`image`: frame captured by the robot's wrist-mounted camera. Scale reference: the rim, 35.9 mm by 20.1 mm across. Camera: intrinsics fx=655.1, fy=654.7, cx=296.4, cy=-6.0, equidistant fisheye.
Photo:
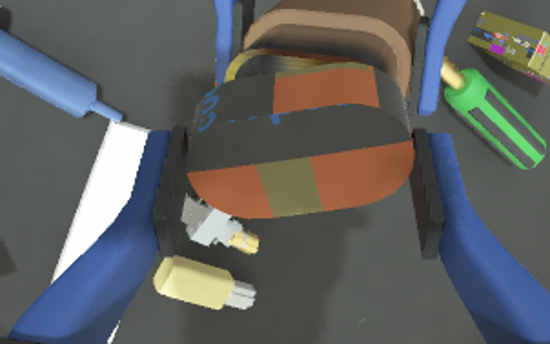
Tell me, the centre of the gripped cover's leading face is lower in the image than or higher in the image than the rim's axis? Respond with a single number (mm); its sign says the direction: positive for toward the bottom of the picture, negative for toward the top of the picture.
-0.4
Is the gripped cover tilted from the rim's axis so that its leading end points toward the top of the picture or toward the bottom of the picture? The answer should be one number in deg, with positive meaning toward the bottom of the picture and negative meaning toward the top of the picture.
-16.7
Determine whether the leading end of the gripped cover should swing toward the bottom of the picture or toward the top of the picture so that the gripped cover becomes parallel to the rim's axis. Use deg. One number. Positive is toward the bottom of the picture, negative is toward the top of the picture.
16.7
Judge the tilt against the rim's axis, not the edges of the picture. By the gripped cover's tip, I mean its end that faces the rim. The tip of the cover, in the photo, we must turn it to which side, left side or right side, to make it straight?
right
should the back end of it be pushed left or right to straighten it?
left
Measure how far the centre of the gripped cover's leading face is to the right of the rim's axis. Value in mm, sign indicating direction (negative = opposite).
2.5
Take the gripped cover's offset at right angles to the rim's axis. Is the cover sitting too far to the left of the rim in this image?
No
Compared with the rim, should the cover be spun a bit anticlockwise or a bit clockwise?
clockwise
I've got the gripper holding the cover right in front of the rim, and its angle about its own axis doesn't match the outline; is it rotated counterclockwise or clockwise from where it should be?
It's rotated 11.8° counterclockwise from where it should be.
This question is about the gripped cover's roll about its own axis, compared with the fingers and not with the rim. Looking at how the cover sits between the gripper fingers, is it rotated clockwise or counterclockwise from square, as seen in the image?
Counterclockwise
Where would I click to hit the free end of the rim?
(303,97)
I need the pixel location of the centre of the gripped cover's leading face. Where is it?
(299,122)
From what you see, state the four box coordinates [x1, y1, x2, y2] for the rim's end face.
[224, 48, 387, 145]
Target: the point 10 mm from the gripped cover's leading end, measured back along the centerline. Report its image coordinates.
(299,157)
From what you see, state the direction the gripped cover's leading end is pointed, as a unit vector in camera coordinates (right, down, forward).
[0.01, -0.48, 0.88]
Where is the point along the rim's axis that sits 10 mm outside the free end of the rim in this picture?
(292,115)
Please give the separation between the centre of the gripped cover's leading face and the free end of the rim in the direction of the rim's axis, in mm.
14.0 mm
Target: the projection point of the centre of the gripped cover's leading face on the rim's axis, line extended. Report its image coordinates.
(287,122)
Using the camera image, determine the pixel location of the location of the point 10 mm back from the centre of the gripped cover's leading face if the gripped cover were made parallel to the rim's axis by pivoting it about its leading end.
(286,143)
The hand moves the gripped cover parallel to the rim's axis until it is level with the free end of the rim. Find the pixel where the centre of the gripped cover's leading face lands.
(315,97)
